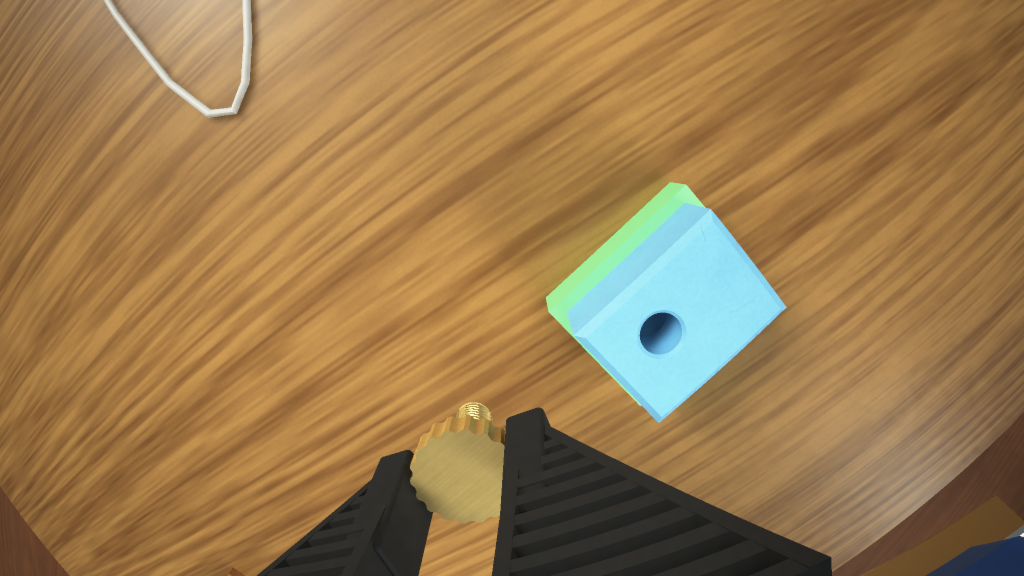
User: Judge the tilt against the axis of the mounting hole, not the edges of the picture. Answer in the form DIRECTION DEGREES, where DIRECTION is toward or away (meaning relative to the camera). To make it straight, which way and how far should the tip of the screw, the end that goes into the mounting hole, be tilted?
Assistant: toward 2.7

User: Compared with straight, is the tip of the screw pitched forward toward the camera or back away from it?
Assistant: The tip is pitched back away from the camera.

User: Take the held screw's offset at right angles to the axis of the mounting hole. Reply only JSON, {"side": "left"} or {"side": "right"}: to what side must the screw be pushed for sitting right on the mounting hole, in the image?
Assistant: {"side": "right"}

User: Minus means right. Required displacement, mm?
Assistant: -43.3 mm

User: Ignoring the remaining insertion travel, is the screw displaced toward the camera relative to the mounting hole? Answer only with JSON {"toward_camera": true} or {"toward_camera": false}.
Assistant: {"toward_camera": false}
